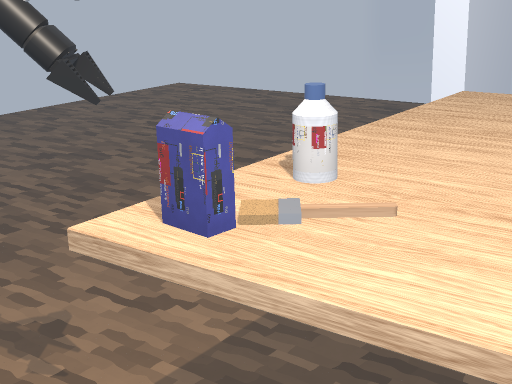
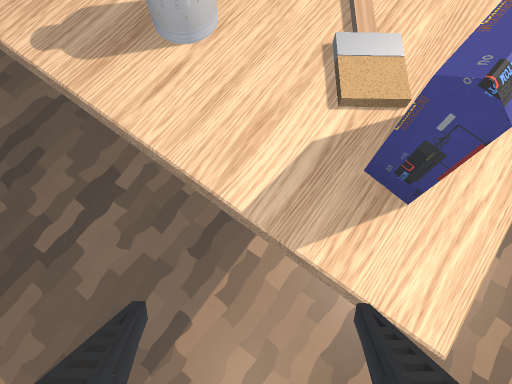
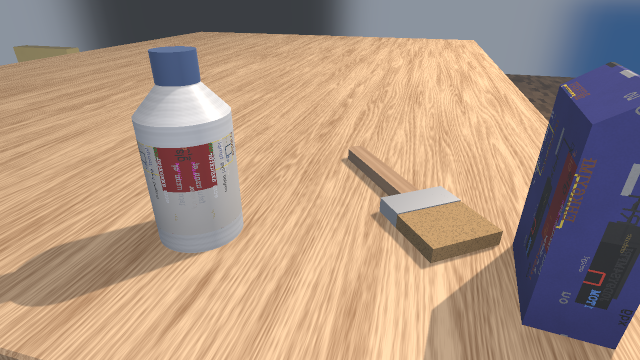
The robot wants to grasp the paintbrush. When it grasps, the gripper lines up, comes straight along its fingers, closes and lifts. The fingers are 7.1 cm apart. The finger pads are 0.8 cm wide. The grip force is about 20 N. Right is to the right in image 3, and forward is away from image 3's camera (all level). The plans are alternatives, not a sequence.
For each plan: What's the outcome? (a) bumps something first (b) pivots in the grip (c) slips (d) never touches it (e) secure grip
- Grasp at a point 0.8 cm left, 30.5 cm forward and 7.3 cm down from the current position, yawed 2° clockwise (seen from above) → d
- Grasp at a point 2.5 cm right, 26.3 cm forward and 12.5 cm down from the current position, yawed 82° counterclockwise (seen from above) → a
